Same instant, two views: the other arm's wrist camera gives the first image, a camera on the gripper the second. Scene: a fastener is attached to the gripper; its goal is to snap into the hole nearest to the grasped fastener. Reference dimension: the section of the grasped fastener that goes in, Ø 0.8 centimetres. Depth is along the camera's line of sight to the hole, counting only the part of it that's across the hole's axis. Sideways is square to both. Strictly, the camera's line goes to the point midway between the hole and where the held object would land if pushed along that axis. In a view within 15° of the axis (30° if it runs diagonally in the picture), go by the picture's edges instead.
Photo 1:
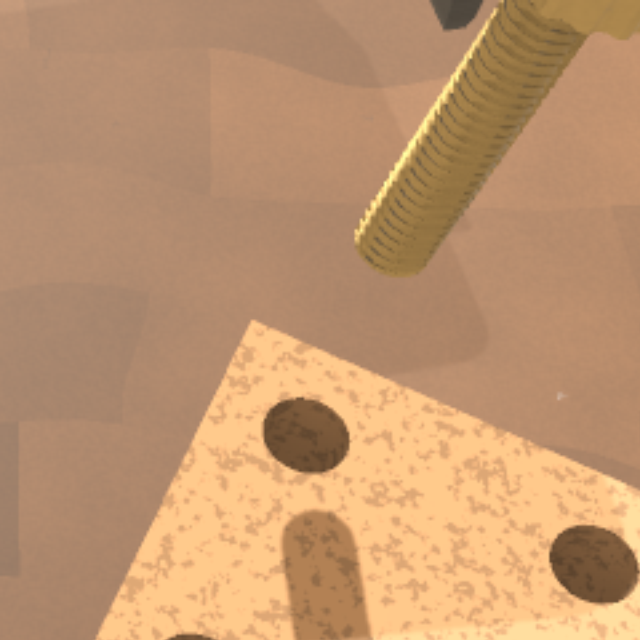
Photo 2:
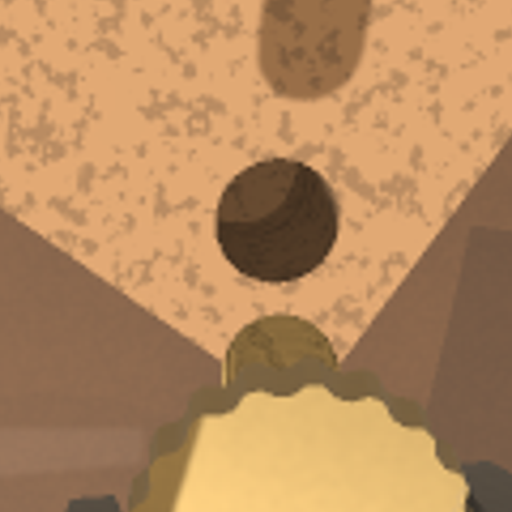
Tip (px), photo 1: [390, 247]
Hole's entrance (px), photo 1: [306, 435]
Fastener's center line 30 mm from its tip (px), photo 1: [532, 35]
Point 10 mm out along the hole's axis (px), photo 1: [334, 384]
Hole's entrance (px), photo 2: [277, 221]
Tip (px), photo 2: [279, 368]
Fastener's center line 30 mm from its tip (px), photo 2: [292, 478]
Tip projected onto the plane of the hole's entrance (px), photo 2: [242, 299]
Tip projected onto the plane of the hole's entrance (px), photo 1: [314, 386]
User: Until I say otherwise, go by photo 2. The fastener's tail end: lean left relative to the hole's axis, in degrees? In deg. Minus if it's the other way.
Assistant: 5
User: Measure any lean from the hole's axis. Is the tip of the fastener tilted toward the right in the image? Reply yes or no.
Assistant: yes
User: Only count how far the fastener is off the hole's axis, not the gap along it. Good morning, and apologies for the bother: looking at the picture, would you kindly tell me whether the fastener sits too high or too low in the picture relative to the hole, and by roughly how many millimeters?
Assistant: Too low, by 6 mm
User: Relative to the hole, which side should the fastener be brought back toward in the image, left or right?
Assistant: Right
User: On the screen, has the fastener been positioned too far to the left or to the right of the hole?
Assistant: It has been positioned too far to the left.
